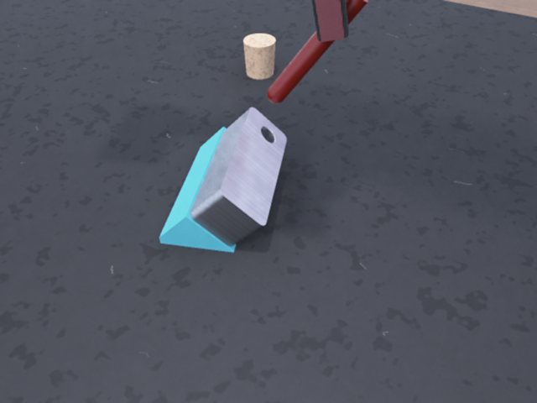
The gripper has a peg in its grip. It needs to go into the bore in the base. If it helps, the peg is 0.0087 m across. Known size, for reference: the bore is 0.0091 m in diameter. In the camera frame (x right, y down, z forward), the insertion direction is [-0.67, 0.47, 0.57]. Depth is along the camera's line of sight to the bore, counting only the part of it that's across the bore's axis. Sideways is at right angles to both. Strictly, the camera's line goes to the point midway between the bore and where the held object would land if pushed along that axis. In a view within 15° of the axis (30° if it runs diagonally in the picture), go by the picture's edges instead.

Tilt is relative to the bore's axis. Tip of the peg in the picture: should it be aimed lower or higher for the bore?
higher
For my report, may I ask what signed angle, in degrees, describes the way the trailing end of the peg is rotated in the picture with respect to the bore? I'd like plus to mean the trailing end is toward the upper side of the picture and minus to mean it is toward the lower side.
+8°
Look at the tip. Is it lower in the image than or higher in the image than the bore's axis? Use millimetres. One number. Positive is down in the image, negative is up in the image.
-11.6
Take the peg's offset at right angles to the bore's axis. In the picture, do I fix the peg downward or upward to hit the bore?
Fix it downward in the picture.
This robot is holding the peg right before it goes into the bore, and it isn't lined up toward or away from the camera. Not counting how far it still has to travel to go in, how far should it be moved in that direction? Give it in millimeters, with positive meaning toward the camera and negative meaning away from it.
-4.3 mm
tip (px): (271, 100)
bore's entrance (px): (268, 134)
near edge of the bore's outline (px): (264, 138)
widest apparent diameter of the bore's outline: 19 px
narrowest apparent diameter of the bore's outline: 9 px
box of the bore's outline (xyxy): [261, 127, 275, 142]
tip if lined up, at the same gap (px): (289, 117)
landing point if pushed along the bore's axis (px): (249, 119)
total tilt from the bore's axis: 9 degrees
